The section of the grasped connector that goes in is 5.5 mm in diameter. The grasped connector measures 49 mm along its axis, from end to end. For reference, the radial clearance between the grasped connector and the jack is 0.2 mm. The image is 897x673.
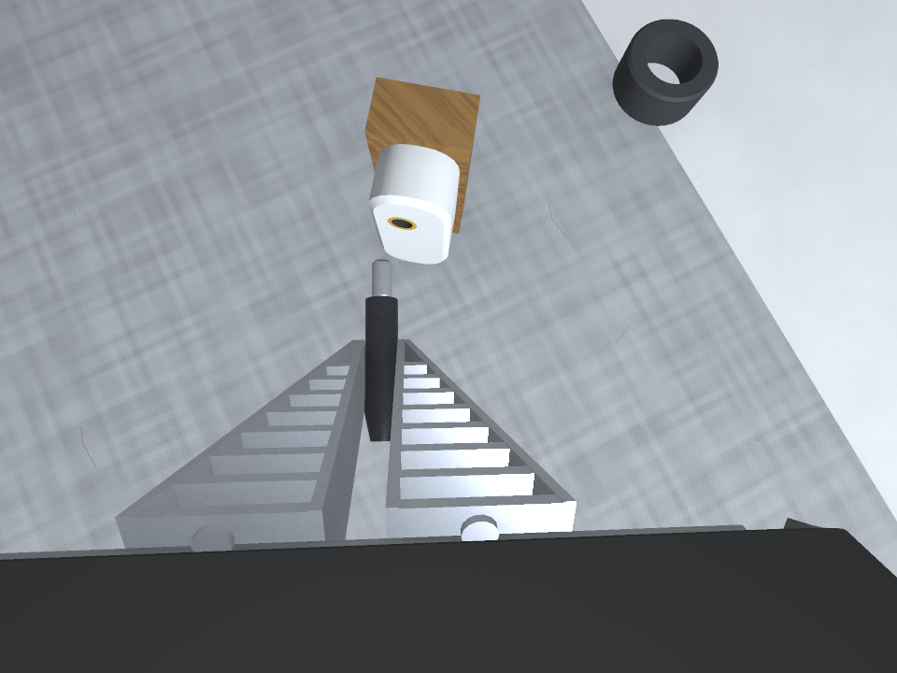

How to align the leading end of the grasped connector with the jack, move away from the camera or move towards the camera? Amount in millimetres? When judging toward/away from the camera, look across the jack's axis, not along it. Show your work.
Tip at (381, 261), jack at (402, 223)
Gap along the axis ≈ 10.5 mm
Pushed straight in, it lands at (388, 225)
Its miss has a component of 5.0 px away from the camera
Scale that way ≈ 1.28 px/mm
Offset = 5.0 / 1.28 = 3.9 mm
Answer: towards, 3.9 mm

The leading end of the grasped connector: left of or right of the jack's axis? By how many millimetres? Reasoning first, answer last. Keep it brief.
Tip at (381, 261), jack at (402, 223)
Gap along the axis ≈ 10.5 mm
Pushed straight in, it lands at (388, 225)
Its miss has a component of 12.5 px left
Scale that way ≈ 3.64 px/mm
Offset = 12.5 / 3.64 = 3.4 mm
Answer: left, 3.4 mm

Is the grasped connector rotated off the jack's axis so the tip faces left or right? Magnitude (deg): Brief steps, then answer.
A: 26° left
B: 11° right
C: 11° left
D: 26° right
Tip at (381, 261)
30 mm back along its center line: (381, 369)
If it were straight, that would be at (360, 367)
The difference has a component of 20.7 px right
At about 3.78 px/mm, that's 20.7 / 3.78 = 5.5 mm
Its back end leans asin(5.5 / 30) = 11° that way, so its tip points left
Answer: C

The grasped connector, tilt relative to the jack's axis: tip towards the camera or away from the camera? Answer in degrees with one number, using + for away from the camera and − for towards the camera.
+3

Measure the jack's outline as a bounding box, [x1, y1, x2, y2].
[391, 219, 412, 228]

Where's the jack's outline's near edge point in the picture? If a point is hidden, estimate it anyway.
(402, 219)

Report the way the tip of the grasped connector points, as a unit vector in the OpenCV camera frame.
[-0.02, -0.99, 0.17]

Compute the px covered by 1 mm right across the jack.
3.7
